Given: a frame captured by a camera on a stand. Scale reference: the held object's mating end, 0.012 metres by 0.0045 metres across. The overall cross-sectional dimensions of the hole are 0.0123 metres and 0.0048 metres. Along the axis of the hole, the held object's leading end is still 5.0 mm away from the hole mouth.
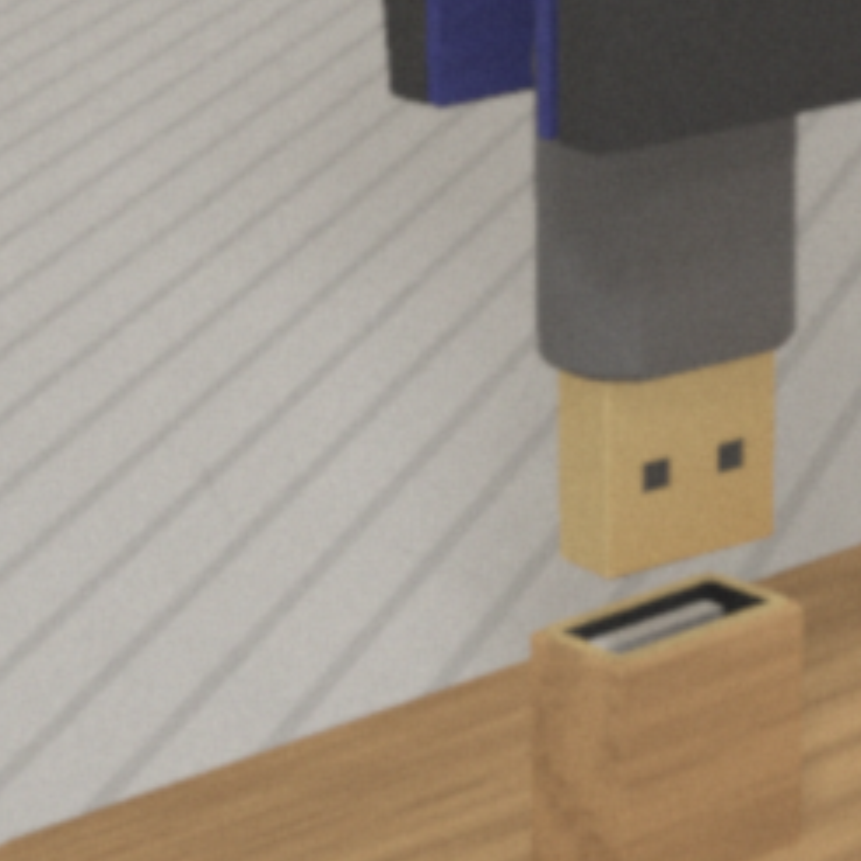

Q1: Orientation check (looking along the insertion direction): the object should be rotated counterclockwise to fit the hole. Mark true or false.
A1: True
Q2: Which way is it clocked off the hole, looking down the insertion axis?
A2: Clockwise
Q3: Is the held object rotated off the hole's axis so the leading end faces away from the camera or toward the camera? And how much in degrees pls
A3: 0°
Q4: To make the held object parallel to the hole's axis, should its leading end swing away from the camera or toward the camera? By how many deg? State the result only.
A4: 0°
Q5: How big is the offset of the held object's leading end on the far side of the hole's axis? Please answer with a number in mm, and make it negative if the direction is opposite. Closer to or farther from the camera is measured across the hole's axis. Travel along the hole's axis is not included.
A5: -1.9
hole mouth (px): (666, 616)
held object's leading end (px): (666, 548)
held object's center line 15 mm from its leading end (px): (666, 298)
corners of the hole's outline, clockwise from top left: (558, 631), (711, 579), (773, 601), (619, 655)
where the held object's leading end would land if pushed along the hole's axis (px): (667, 629)
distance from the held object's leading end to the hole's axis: 1.9 mm
